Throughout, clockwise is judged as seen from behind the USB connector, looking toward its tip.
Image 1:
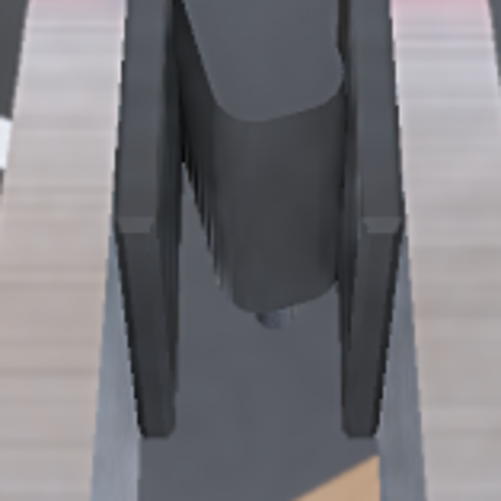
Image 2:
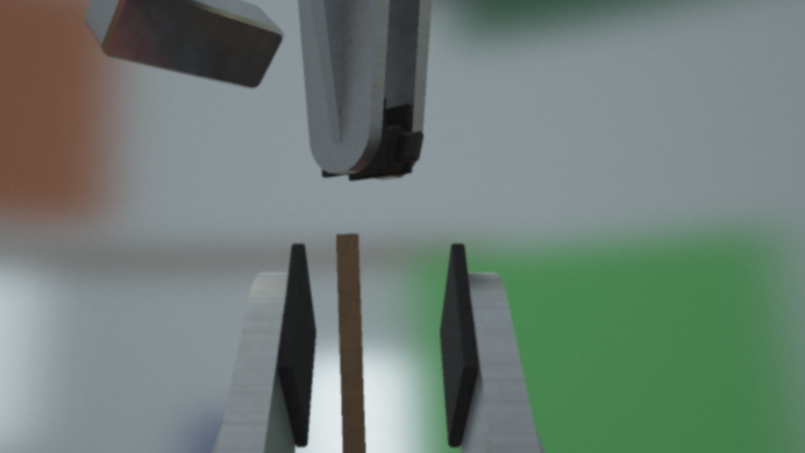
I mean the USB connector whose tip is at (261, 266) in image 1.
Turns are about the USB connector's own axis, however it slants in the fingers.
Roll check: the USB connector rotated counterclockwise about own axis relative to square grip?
yes
